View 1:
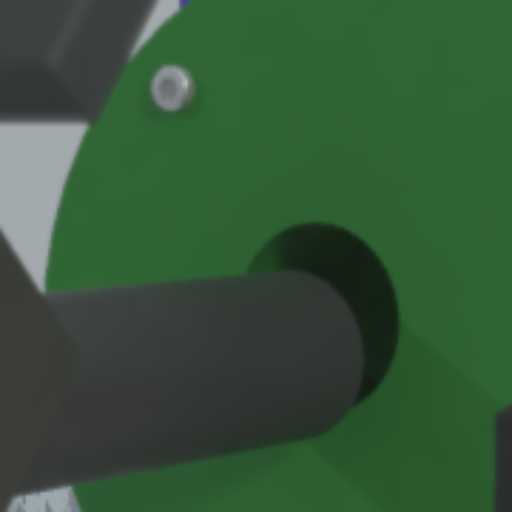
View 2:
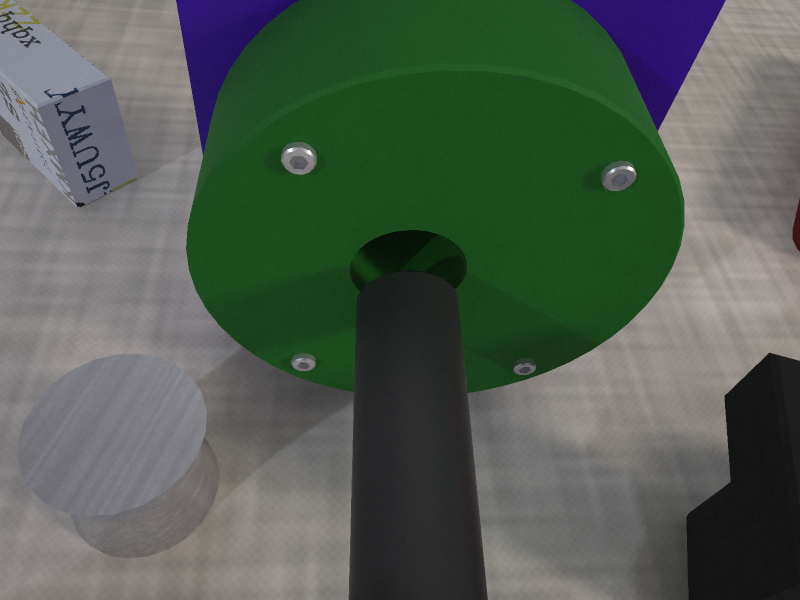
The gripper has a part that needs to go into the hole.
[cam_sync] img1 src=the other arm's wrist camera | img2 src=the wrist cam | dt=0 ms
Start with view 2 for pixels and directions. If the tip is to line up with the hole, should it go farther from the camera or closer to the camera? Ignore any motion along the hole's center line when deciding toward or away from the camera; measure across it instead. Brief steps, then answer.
View 2: tip at (407, 296), hole at (408, 270)
View 1: tip at (302, 354), hole at (317, 318)
Let g be the gap along the axis, d the offset away from view 2's camera, and s the offset to the right in view 2
s ≈ -0.6 mm
In view 2 it looks 4.8 mm out along the axis: 0.77 g + 0.64 d = 4.8
In view 1 it looks 3.8 mm across the axis (down is positive): 1.0 d = 3.8
Solving: g = 3.1 mm, d = 3.8 mm
=> closer
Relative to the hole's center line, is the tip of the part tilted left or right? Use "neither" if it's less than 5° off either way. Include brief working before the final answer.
Tip at (407, 296)
50 mm back along its center line: (416, 566)
If it were straight, that would be at (424, 566)
The difference has a component of 7.4 px left
At about 6.87 px/mm, that's 7.4 / 6.87 = 1.1 mm
Its back end leans asin(1.1 / 50) = 1° that way, so its tip points right
=> neither
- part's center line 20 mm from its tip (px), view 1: (195, 369)
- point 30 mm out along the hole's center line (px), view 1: (159, 339)
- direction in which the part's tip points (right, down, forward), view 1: [0.49, -0.05, 0.87]
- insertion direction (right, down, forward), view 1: [0.47, -0.05, 0.88]
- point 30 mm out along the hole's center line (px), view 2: (418, 411)
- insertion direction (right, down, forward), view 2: [-0.04, -0.79, 0.61]
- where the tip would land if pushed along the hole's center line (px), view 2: (406, 283)
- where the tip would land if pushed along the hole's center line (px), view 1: (317, 351)
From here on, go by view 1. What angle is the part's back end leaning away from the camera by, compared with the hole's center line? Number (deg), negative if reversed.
1
